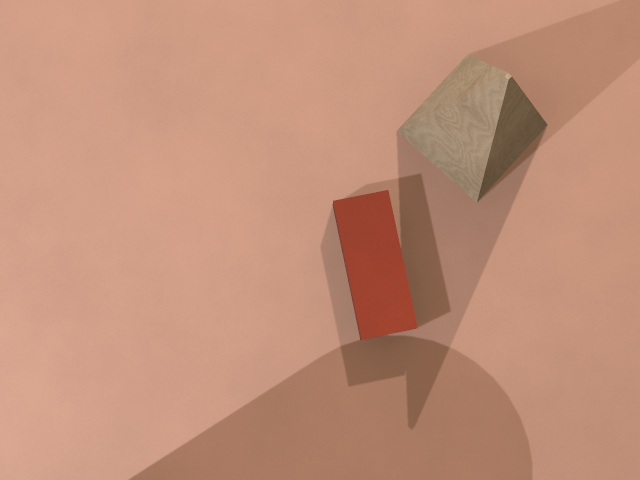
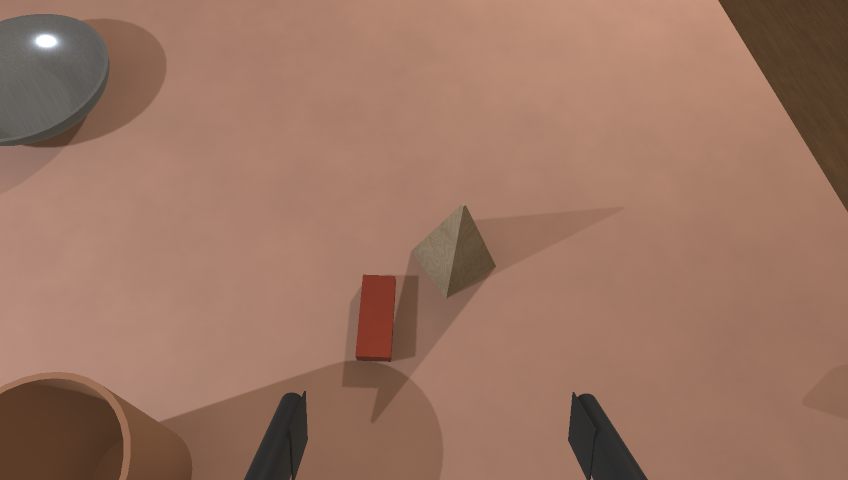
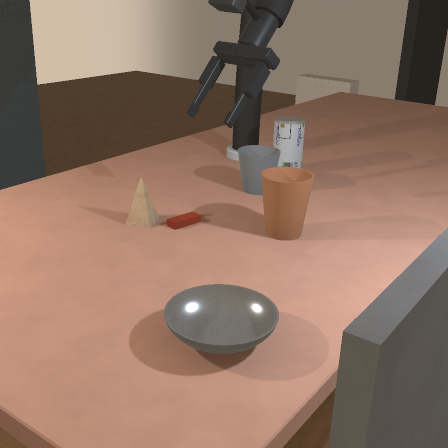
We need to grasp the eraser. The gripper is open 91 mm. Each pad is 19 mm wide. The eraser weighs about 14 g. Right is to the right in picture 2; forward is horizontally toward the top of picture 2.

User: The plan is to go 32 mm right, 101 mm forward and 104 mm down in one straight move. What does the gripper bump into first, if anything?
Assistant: Nothing
